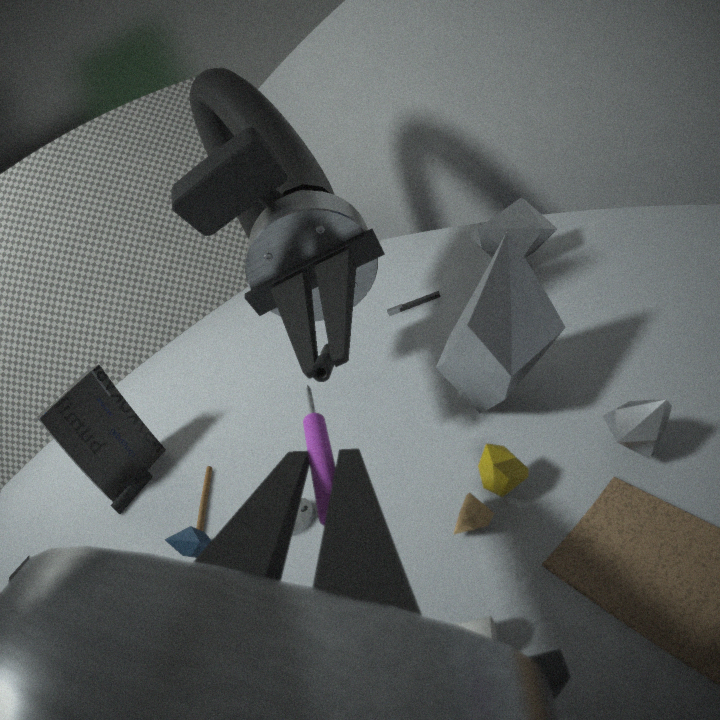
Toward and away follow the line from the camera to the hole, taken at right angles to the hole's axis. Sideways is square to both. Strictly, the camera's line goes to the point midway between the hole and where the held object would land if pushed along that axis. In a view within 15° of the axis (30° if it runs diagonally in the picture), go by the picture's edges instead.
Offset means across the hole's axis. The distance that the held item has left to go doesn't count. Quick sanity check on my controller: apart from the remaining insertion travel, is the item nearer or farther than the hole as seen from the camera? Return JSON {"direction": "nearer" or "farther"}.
{"direction": "farther"}
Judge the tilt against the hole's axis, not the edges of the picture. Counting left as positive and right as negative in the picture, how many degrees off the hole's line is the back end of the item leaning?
-19.6°
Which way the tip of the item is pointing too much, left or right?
It points too much to the left.
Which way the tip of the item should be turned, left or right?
It should be turned to the right.
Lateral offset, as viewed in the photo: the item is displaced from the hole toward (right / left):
Left
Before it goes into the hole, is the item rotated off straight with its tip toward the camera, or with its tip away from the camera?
It's rotated with its tip toward the camera.
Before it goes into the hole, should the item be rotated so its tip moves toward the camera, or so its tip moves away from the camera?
It should be rotated so its tip moves away from the camera.
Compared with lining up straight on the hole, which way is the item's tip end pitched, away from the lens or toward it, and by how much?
Toward the lens, 5.5°
